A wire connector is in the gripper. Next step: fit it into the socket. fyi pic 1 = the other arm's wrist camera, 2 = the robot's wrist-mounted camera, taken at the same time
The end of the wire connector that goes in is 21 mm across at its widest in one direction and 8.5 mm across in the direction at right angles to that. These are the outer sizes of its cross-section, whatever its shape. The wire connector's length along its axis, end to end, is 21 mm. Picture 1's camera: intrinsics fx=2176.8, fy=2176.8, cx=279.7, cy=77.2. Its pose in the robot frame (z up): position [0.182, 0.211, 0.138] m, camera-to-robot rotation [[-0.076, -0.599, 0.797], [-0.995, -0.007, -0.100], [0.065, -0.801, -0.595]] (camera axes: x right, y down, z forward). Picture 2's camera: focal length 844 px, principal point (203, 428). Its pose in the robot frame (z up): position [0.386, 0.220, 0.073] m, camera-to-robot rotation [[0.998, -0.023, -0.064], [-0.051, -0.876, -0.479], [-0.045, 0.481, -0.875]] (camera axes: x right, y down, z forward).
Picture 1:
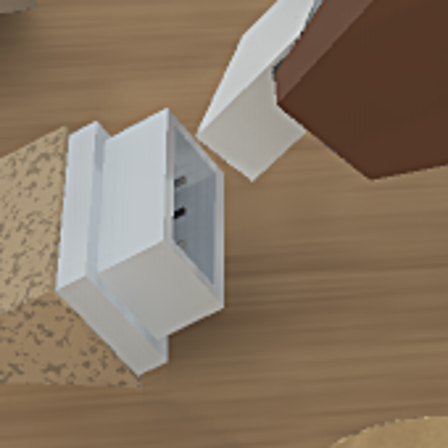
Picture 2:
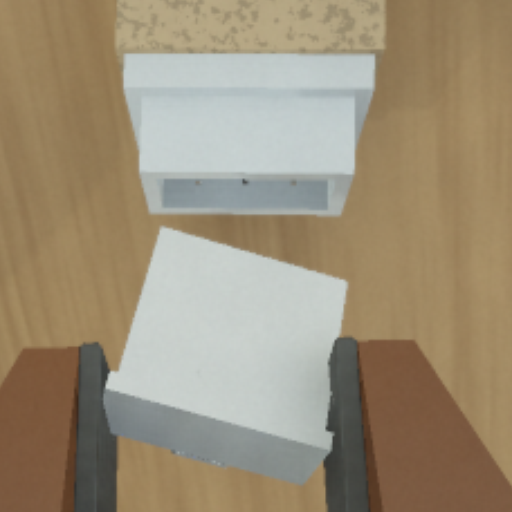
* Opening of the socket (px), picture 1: (194, 204)
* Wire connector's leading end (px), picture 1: (246, 107)
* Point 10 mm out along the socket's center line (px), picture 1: (263, 169)
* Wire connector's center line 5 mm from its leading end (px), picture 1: (271, 83)
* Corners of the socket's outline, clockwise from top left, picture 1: (175, 126), (215, 173), (215, 287), (172, 239)
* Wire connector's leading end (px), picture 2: (246, 275)
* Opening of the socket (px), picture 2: (245, 194)
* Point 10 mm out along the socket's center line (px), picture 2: (243, 271)
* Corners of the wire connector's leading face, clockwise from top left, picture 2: (161, 224), (347, 279), (322, 322), (150, 272)
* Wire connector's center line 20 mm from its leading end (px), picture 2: (212, 427)
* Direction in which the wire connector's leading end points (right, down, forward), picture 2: [0.20, -0.86, 0.48]
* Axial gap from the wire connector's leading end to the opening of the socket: 13.4 mm
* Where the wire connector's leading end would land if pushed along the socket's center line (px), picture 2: (248, 163)
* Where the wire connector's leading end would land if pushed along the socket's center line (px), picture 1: (153, 156)
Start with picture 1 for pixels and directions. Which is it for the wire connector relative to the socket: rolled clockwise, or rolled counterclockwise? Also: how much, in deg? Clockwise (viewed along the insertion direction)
Clockwise, 11 degrees
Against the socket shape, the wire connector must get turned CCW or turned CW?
CCW
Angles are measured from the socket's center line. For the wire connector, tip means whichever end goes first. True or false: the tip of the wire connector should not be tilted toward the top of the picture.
False
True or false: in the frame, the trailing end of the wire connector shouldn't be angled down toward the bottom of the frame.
False
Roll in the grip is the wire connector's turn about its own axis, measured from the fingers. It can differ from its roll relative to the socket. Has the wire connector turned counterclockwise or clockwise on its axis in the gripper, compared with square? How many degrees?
Clockwise, 13 degrees
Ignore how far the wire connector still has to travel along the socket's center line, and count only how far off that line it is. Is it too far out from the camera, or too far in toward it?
Too far in toward the camera, 4.8 mm.
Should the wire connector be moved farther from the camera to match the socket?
Yes
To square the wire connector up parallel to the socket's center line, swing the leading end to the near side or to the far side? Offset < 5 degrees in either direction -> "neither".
Near side
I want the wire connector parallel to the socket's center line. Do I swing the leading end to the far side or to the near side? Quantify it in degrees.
Near side, 20 degrees
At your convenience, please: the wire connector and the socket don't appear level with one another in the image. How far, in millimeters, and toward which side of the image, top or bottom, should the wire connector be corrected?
Toward the bottom, 7.6 mm
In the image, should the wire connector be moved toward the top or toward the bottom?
Bottom
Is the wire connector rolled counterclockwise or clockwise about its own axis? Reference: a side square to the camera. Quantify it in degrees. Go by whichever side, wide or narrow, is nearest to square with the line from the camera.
Counterclockwise, 14 degrees
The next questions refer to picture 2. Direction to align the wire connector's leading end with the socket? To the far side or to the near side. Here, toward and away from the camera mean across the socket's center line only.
Far side
